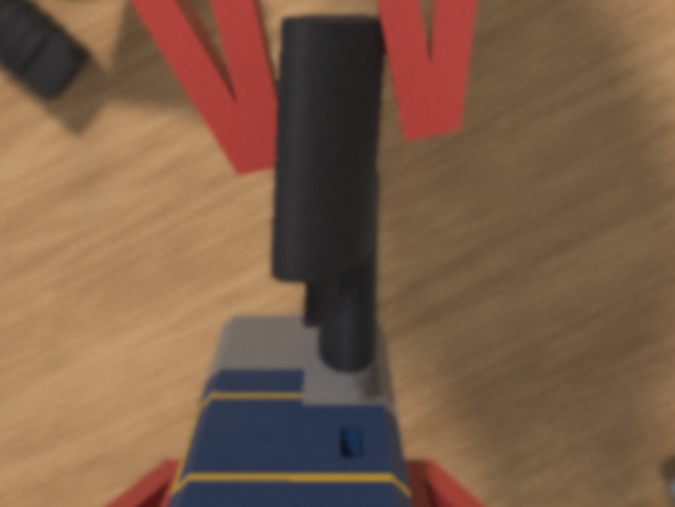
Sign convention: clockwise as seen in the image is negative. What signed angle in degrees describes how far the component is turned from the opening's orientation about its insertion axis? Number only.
-18
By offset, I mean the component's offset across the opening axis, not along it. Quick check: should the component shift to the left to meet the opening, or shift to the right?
It should shift to the right.
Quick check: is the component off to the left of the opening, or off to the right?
It's off to the left.
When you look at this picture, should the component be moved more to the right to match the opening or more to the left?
right
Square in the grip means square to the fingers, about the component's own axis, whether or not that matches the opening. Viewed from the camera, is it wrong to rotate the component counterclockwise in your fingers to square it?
No
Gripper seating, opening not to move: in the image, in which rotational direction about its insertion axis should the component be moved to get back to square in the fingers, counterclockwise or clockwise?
Counterclockwise
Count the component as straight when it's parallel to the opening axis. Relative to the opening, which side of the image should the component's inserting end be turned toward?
Right
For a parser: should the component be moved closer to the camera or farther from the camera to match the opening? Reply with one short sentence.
It should be moved farther from the camera.
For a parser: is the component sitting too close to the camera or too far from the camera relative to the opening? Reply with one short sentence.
It is too close to the camera.
